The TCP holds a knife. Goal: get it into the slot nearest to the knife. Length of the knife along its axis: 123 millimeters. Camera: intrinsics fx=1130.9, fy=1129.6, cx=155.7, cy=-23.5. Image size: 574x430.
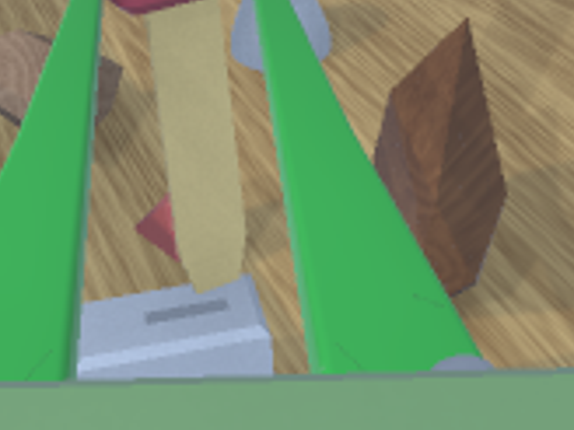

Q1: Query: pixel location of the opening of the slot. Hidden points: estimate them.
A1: (186, 311)
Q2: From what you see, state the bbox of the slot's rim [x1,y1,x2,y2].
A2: [144, 298, 229, 324]
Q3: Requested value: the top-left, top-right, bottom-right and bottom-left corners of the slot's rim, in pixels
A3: (144, 313), (226, 298), (229, 309), (146, 324)
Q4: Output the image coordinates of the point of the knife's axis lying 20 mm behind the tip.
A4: (203, 176)
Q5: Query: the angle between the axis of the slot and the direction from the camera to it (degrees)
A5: 46.5
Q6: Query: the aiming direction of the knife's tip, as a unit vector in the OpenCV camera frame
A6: [0.13, 0.95, 0.28]
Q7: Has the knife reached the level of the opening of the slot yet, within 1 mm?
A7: yes
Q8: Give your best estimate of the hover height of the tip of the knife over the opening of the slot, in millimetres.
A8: 0
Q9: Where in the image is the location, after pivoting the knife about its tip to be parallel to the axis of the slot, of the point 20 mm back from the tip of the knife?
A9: (207, 188)
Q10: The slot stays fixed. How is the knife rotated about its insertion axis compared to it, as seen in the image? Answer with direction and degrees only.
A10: counterclockwise 17.3 degrees
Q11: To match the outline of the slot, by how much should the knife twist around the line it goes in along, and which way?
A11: Clockwise, 17.3°.
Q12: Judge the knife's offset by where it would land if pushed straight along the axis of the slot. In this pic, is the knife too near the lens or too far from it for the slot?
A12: Too far
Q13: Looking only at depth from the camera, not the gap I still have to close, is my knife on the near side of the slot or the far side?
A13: It's on the far side.
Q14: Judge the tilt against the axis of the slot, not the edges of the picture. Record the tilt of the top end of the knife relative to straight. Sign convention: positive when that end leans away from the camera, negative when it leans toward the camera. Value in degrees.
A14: 10.7°
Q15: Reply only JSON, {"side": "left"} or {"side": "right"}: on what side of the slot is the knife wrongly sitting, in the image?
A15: {"side": "right"}
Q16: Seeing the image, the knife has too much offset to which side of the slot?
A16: The right
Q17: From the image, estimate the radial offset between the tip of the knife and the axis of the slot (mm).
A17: 7
